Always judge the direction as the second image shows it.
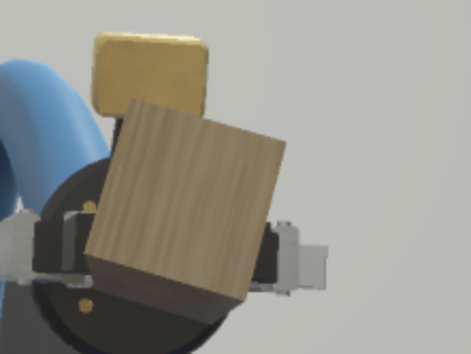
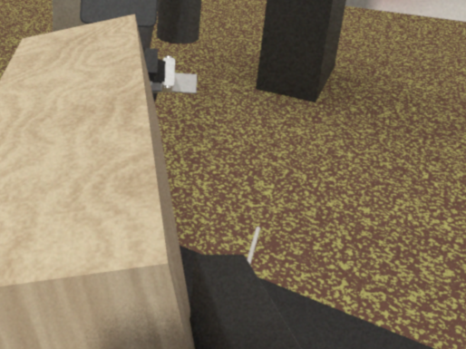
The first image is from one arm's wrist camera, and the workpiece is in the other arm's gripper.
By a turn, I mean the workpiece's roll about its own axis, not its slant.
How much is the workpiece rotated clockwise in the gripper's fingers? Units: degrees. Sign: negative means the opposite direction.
-14.3
